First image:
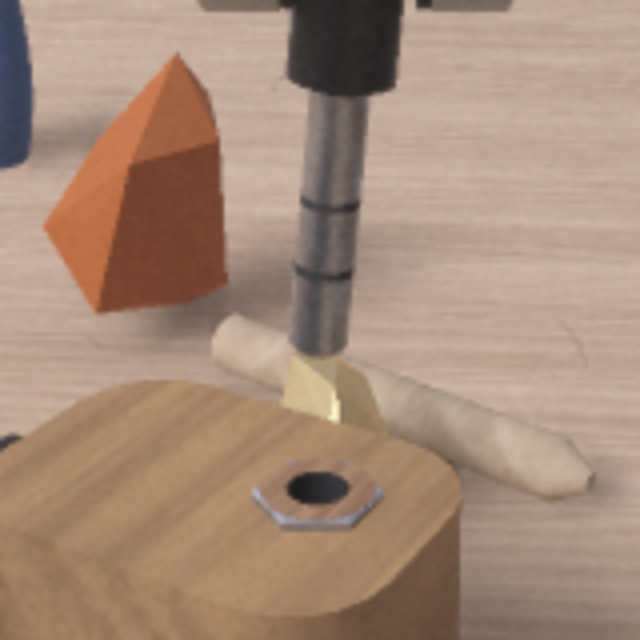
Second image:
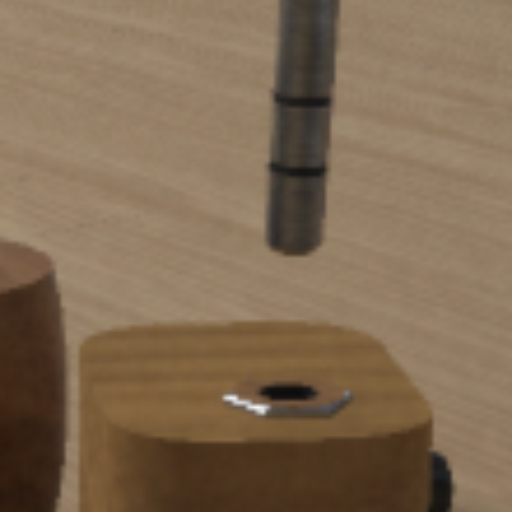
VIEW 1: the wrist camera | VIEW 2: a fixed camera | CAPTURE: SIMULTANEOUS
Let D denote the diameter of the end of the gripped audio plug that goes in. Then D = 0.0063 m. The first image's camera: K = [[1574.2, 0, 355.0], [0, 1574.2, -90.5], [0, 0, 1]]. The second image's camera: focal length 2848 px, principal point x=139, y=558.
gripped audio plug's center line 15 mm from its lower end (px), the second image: x=301, y=114
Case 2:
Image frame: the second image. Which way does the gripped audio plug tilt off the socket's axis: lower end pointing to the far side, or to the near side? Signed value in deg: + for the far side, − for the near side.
4
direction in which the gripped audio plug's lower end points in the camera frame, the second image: [-0.04, 0.92, 0.40]
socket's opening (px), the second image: x=288, y=392
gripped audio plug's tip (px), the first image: x=317, y=349
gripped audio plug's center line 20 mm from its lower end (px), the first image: x=333, y=170
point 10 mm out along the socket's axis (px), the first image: x=317, y=402
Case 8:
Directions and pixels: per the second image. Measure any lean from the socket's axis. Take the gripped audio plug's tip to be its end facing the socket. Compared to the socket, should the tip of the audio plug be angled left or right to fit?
Right.
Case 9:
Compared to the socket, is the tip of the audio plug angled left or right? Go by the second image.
Left.
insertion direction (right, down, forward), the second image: [0.00, 0.95, 0.32]
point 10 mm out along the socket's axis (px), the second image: x=290, y=304
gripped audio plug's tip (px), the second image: x=292, y=249
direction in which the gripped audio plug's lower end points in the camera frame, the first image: [-0.09, 0.98, 0.19]
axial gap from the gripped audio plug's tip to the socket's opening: 16.0 mm
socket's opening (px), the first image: x=317, y=488
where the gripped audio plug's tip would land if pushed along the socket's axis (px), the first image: x=318, y=487
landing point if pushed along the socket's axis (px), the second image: x=289, y=392
